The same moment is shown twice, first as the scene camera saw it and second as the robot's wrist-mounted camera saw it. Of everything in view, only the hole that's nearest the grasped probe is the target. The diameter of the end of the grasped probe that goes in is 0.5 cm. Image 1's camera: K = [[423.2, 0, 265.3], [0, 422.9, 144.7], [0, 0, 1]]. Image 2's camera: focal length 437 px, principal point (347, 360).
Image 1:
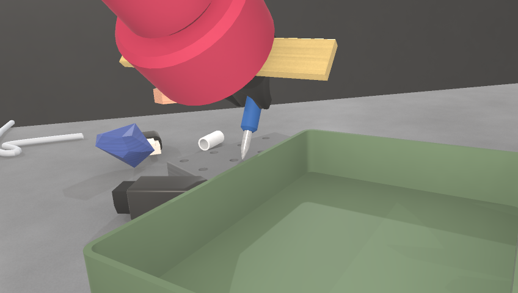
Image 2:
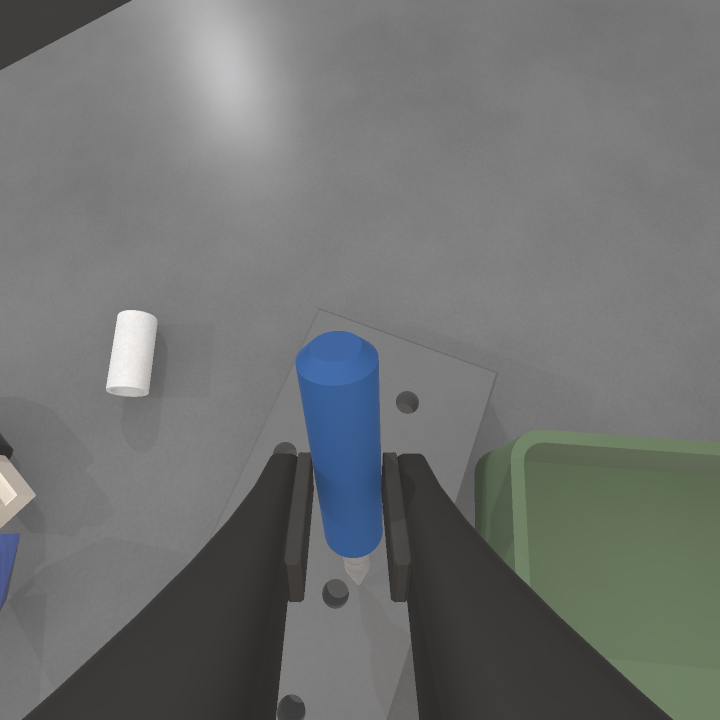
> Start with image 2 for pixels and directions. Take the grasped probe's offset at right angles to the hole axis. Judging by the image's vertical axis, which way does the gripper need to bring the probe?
Down

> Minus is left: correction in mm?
-4.9 mm

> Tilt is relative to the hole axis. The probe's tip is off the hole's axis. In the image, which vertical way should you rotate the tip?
Up

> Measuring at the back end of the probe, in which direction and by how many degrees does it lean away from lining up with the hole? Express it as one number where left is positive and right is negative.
+1.9°
